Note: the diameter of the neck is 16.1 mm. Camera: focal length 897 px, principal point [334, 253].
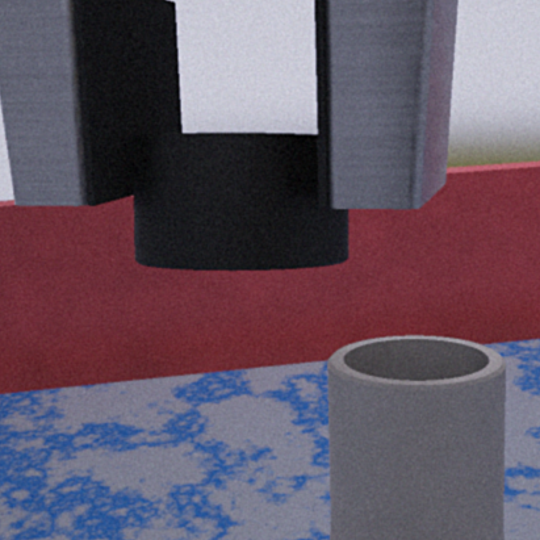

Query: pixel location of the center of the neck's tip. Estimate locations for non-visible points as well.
[415, 358]
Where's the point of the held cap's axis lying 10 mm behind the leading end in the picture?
[242, 159]
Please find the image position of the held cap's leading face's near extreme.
[232, 271]
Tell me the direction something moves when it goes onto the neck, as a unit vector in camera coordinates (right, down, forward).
[0.02, 0.99, 0.17]
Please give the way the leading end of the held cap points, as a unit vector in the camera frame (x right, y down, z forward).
[0.00, 1.00, 0.08]
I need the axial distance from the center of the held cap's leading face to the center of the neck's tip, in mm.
7.5 mm
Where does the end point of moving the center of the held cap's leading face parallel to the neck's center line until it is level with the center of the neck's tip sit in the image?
[245, 333]
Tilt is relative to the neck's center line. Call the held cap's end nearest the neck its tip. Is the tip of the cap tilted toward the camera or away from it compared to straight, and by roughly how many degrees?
Toward the camera, 5.2°
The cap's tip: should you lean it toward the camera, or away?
away
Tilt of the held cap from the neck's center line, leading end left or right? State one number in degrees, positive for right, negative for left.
-1.1
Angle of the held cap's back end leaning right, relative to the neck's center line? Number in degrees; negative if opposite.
1.1
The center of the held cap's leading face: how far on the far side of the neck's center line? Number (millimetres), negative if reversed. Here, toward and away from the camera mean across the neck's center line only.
9.9
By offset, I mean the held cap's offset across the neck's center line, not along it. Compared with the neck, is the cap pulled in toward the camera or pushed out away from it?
Pushed out
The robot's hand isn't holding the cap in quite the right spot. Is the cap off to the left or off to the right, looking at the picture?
It's off to the left.
